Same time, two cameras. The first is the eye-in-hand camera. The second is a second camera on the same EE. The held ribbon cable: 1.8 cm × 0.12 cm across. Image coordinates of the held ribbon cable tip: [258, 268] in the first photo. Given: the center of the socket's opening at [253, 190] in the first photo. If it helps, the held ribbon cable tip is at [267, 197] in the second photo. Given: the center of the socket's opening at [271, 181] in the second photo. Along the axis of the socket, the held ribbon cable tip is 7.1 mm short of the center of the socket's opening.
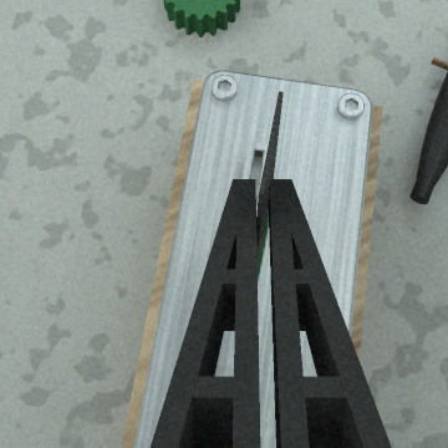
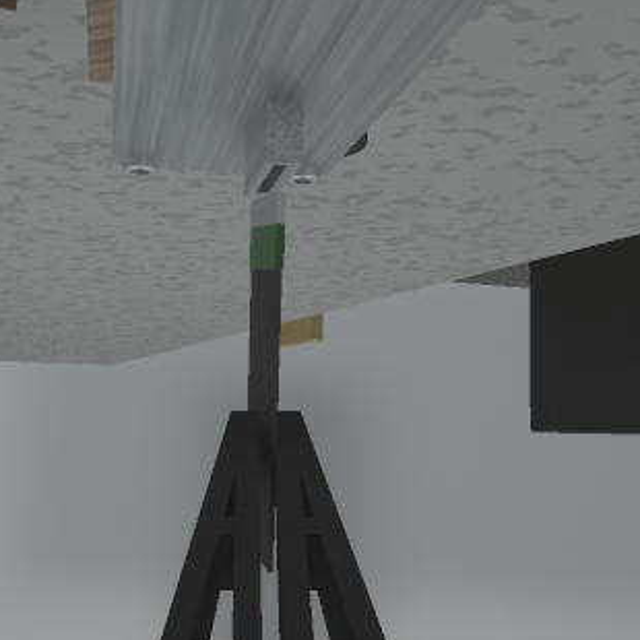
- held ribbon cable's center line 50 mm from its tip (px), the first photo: [271, 141]
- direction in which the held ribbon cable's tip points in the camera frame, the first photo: [-0.03, 0.54, 0.84]
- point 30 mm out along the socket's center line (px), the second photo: [267, 369]
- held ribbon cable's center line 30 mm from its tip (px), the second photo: [261, 411]
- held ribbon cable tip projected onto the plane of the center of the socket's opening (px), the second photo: [268, 147]
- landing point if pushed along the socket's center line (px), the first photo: [257, 276]
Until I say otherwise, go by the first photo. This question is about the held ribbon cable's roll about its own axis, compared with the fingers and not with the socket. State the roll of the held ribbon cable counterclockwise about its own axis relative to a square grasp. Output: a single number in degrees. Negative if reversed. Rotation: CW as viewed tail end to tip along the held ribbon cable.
-10
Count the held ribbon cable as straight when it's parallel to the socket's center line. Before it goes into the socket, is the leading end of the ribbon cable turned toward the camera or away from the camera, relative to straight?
toward
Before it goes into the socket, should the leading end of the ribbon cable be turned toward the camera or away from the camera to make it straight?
away
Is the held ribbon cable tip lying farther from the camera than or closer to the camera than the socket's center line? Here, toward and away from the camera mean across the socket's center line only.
closer
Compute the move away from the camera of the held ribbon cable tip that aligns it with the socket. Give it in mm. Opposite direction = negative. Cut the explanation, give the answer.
+18.6
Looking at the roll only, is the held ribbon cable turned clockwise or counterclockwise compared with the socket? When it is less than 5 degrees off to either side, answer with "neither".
neither
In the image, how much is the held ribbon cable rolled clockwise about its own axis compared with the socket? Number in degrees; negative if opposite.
+2
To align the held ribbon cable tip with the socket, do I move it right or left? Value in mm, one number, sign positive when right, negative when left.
-2.9
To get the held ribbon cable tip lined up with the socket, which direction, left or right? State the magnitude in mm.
left, 2.9 mm
